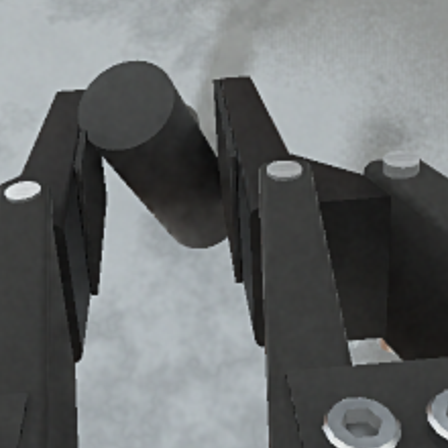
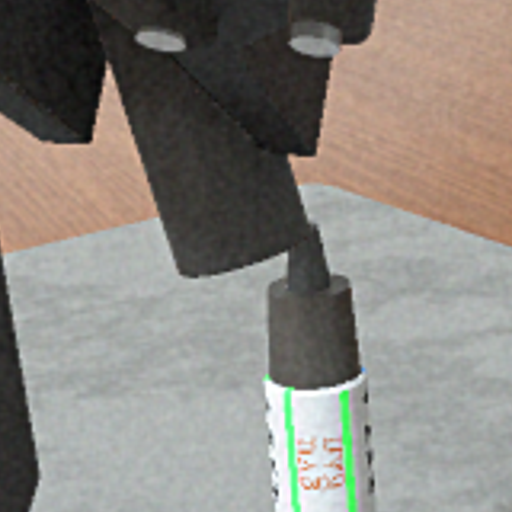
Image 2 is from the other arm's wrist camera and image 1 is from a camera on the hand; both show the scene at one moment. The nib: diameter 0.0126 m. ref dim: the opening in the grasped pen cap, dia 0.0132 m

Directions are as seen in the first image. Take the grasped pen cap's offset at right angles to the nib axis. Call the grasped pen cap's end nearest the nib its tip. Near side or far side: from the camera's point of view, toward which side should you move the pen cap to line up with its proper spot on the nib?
Far side
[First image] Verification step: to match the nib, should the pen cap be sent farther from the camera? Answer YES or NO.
YES
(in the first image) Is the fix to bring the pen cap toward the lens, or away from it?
Away from the lens, 30 mm.
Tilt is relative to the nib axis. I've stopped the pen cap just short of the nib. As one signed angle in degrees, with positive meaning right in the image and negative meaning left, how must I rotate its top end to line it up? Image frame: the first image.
14.0°
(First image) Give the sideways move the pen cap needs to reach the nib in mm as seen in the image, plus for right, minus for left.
-4 mm
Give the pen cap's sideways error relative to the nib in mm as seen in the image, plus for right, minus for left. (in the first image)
+4 mm
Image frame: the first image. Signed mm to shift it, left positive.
4 mm
